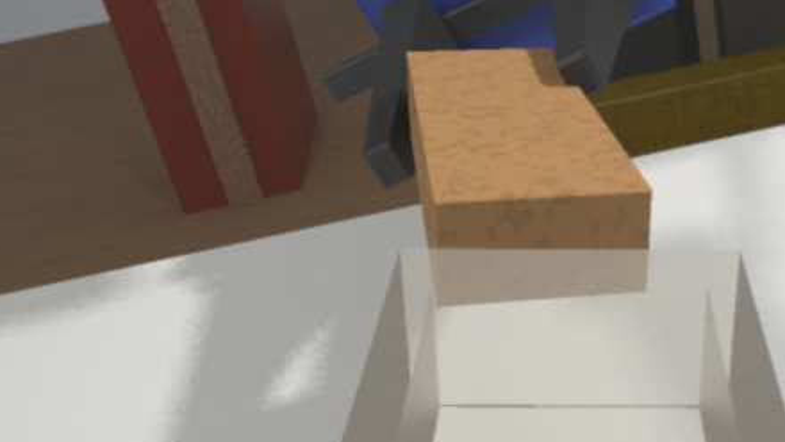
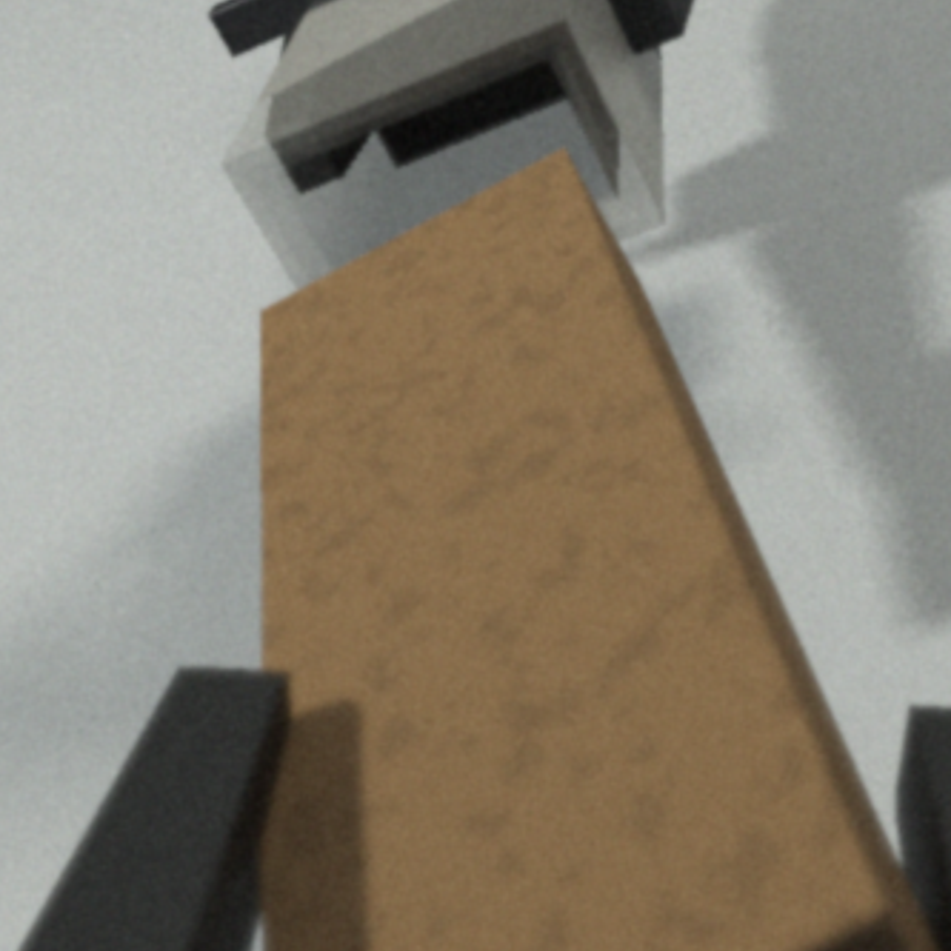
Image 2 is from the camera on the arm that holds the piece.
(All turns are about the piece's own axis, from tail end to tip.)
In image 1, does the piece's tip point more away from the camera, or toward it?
Toward
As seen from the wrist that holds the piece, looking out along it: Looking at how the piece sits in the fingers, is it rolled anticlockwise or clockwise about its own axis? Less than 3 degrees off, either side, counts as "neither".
Anticlockwise
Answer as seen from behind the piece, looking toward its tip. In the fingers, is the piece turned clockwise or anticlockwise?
Anticlockwise
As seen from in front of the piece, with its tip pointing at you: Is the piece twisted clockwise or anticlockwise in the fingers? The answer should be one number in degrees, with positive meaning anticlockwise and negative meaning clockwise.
-29
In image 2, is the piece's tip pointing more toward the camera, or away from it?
Away
